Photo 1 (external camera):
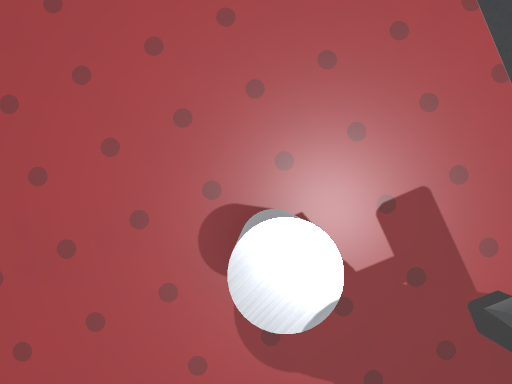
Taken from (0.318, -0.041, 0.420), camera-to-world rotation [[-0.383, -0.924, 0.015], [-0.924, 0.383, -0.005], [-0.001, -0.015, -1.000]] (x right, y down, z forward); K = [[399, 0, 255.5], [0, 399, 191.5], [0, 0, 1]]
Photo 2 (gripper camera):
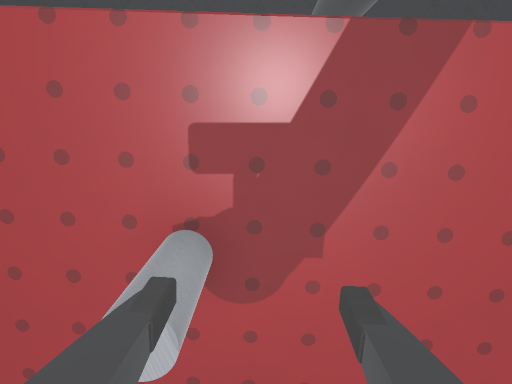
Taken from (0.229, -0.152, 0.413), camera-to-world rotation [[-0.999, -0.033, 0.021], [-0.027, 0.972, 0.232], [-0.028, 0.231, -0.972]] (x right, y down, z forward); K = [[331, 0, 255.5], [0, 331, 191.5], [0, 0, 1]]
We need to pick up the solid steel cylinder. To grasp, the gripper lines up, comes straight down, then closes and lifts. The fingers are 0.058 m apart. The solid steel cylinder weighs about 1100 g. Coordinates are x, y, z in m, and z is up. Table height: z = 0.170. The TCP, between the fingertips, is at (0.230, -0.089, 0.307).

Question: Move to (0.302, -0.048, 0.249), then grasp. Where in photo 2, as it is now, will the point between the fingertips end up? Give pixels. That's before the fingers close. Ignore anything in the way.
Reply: (129, 299)

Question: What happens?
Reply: A finger hits the solid steel cylinder on the way in.
